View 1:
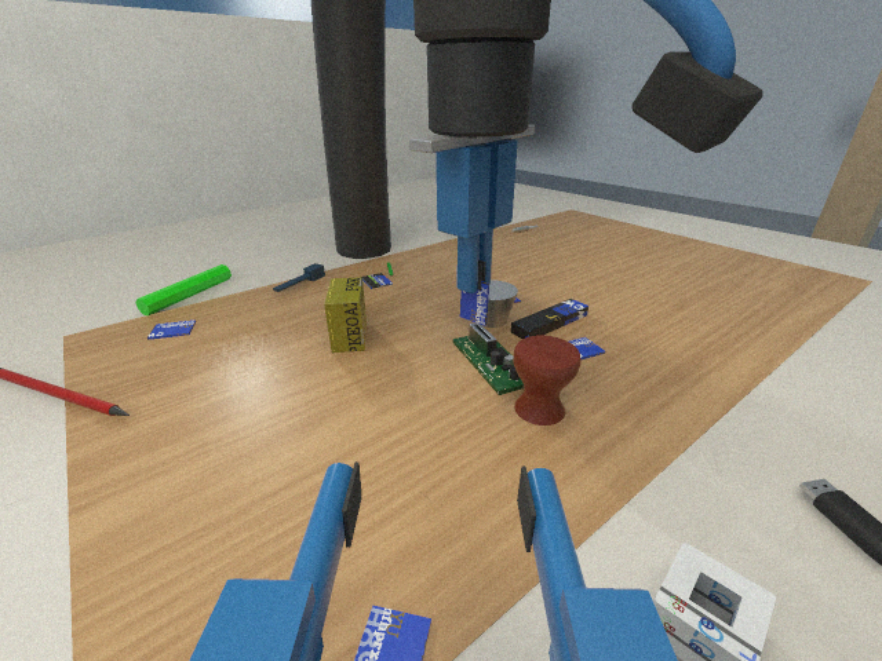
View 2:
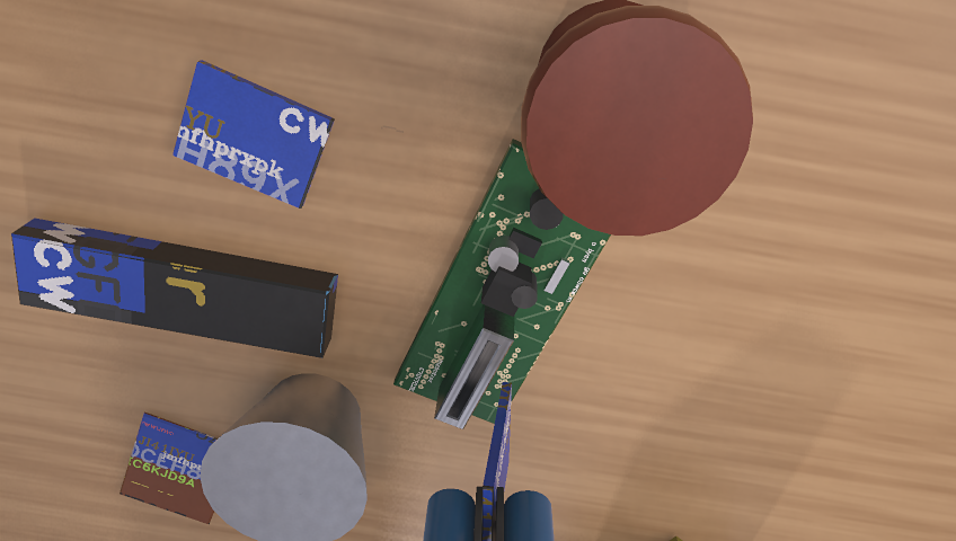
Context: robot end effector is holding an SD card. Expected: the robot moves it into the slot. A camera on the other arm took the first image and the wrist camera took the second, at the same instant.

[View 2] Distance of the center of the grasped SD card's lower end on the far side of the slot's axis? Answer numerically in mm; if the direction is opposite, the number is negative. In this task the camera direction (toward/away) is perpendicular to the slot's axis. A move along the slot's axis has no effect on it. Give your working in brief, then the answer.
View 2: leading end at (505, 422), slot at (472, 381)
View 1: leading end at (472, 321), slot at (482, 331)
Let g be the gap along the axis, d the offset away from view 2's camera, and s the offset to the right in view 2
s ≈ 8.5 mm
In view 2 it looks 8.6 mm out along the axis: 0.59 g + 0.81 d - 0.03 s = 8.6
In view 1 it looks 7.2 mm out along the axis: 0.87 g + 0.31 d - 0.38 s = 7.2
Solving: g = 10.9 mm, d = 3.0 mm
Answer: 3.0
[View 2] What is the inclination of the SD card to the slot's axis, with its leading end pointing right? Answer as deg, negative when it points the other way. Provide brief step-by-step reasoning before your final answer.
Leading end at (505, 422)
30 mm back along its center line: (488, 524)
If it were straight, that would be at (503, 521)
The difference has a component of 14.4 px left
At about 5.07 px/mm, that's 14.4 / 5.07 = 2.8 mm
Its back end leans asin(2.8 / 30) = 5° that way, so its leading end points right
Answer: 5
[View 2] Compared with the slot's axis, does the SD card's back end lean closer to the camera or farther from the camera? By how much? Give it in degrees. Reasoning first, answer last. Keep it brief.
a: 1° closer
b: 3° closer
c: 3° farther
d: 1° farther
Leading end at (505, 422)
30 mm back along its center line: (488, 524)
If it were straight, that would be at (503, 521)
The difference has a component of 5.2 px farther from the camera
At about 3.7 px/mm, that's 5.2 / 3.7 = 1.4 mm
Its back end leans asin(1.4 / 30) = 3° that way, so its leading end points closer to the camera
Answer: c
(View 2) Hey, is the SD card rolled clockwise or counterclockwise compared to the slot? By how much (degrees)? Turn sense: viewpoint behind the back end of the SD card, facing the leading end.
24° counterclockwise
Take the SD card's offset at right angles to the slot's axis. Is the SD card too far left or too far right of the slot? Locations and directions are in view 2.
right
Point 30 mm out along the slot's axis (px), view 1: (484, 295)
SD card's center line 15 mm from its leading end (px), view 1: (474, 302)
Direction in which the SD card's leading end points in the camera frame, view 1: [-0.03, 0.92, 0.40]
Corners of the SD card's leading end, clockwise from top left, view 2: (502, 381), (511, 382), (509, 460), (500, 459)
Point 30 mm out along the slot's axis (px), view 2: (464, 467)
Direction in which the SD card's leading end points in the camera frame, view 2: [0.13, -0.49, 0.86]
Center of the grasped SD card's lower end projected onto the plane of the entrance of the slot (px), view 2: (506, 393)
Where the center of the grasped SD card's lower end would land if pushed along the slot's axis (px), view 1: (472, 333)
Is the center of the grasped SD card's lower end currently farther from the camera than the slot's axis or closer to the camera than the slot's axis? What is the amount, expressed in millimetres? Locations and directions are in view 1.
4.7 mm closer
